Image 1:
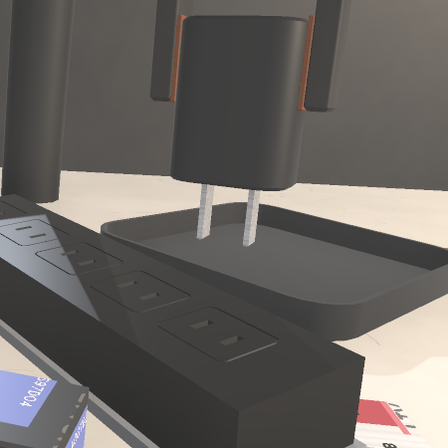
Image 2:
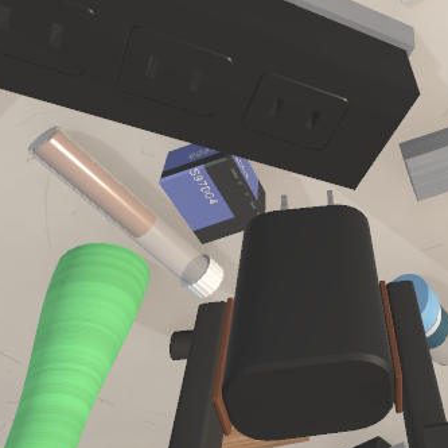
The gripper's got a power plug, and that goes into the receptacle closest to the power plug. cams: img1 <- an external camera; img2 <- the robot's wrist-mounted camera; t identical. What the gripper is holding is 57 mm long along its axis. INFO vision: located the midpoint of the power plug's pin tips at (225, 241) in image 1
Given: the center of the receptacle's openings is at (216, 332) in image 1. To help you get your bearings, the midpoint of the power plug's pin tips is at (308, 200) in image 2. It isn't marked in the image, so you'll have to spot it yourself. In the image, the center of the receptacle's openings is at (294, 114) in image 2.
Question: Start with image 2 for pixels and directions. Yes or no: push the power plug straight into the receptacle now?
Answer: No. Tilt the power plug's back end 7 degrees further from the camera, pivoting on its leading end. Twist it 29 degrees clockwise, as seen from its back end. Shift the power plug 3.9 mm to the left and 6.7 mm nearer to the camera. Then slide it straight in.
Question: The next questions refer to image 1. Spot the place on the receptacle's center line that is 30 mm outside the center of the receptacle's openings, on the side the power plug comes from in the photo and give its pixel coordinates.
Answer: (221, 236)
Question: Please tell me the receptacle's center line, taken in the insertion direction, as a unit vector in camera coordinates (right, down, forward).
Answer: [0.02, 0.94, 0.34]
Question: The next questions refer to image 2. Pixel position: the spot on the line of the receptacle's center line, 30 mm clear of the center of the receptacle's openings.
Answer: (293, 180)
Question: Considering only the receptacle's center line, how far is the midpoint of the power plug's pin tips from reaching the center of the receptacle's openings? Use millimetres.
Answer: 31.3 mm
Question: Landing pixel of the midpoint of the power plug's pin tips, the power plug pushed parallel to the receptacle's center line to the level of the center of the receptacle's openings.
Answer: (306, 129)
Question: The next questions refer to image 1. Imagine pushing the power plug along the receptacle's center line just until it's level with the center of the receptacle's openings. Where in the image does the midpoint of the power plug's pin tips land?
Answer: (219, 344)
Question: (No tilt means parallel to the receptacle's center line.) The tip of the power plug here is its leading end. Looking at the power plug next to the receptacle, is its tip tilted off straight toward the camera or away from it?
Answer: Its tip is tilted off toward the camera.
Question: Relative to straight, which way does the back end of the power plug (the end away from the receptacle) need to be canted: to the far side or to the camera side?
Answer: Camera side
